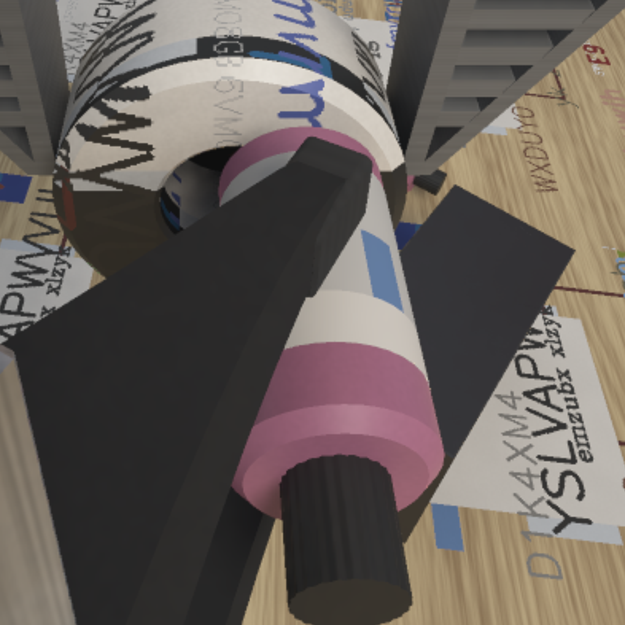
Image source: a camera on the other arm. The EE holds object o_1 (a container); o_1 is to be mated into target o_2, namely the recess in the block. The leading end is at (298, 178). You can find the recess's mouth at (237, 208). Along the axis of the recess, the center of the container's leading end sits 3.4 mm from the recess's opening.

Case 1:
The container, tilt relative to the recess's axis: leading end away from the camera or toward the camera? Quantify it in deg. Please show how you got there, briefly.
If it were straight, the container would be seen about 43° from end-on
It's seen about 44° from end-on
Its rear end leans 44 - 43 = 1° away from the camera, so its leading end points toward the camera
Answer: 1° toward
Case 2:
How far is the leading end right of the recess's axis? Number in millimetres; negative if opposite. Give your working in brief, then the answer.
Leading end at (298, 178), recess at (237, 208)
Gap along the axis ≈ 3.4 mm
Pushed straight in, it lands at (296, 163)
Its miss has a component of 62.6 px right
Scale that way ≈ 6.39 px/mm
Offset = 62.6 / 6.39 = 9.8 mm
Answer: 9.8
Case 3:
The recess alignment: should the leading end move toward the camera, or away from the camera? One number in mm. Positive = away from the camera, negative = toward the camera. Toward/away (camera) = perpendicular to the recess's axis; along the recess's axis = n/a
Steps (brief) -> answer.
Leading end at (298, 178), recess at (237, 208)
Gap along the axis ≈ 3.4 mm
Pushed straight in, it lands at (296, 163)
Its miss has a component of 40.8 px toward the camera
Scale that way ≈ 4.63 px/mm
Offset = 40.8 / 4.63 = 8.8 mm
Answer: 8.8
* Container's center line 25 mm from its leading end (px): (314, 315)
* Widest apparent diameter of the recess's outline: 155 px
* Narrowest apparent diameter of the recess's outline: 110 px
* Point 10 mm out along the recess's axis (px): (238, 255)
